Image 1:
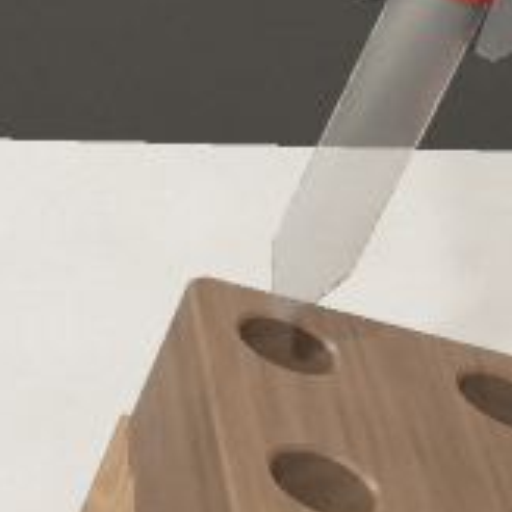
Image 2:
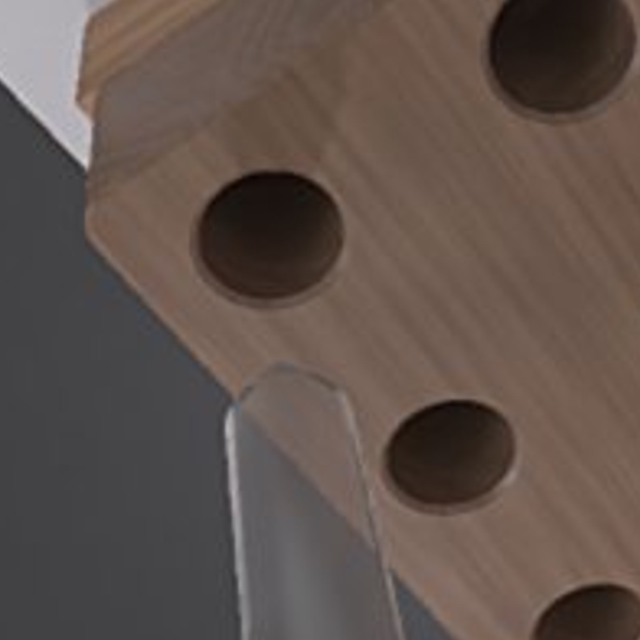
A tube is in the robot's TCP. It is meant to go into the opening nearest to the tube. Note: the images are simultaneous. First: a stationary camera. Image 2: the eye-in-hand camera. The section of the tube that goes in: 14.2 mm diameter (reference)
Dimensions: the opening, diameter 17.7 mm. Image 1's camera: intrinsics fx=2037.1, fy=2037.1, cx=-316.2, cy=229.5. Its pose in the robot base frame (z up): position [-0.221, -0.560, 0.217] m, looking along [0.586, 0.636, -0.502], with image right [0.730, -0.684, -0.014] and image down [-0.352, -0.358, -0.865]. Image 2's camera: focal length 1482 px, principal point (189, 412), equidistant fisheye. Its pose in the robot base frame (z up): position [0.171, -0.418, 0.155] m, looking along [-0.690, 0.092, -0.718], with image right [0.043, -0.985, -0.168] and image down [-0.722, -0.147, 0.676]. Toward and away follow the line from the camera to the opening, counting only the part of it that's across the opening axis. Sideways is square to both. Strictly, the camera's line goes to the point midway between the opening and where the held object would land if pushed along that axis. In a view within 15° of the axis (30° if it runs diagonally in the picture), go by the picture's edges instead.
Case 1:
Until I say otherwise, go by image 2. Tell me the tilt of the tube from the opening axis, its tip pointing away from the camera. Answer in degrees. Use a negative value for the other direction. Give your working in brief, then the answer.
Tip at (281, 371)
30 mm back along its center line: (304, 516)
If it were straight, that would be at (303, 534)
The difference has a component of 17.1 px closer to the camera
At about 7.65 px/mm, that's 17.1 / 7.65 = 2.2 mm
Its tail end leans asin(2.2 / 30) = 4° that way, so its tip points farther from the camera
Answer: +4
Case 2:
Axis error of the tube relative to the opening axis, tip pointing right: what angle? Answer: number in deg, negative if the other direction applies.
-1
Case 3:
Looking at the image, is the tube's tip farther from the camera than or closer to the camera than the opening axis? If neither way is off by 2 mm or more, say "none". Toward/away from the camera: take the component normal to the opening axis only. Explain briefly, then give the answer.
Image 2: tip at (281, 371), opening at (271, 240)
Image 1: tip at (281, 317), opening at (288, 341)
Let g be the gap along the axis, d the offset away from image 2's camera, and s the offset to the right in image 2
s ≈ -1.1 mm
In image 2 it looks 15.5 mm out along the axis: 0.48 g + 0.88 d + 0.01 s = 15.5
In image 1 it looks 3.4 mm out along the axis: 0.88 g - 0.47 d - 0.07 s = 3.4
Solving: g = 10.2 mm, d = 12.1 mm
Answer: Farther
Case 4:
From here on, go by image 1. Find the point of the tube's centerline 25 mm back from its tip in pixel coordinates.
(342, 193)
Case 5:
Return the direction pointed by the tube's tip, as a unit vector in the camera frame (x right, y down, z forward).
[-0.27, 0.85, 0.46]
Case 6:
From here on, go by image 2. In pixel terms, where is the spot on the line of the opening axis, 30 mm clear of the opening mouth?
(292, 379)
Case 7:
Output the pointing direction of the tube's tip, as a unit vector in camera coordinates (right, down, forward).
[-0.02, -0.51, 0.86]
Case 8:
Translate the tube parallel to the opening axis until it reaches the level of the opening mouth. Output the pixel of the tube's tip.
(275, 326)
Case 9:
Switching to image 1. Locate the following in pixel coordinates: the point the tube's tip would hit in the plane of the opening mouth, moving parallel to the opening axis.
(260, 363)
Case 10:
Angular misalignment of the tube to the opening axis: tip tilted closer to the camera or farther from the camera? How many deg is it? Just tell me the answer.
4° closer
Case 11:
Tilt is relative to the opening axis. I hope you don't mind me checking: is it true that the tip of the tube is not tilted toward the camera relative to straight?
No
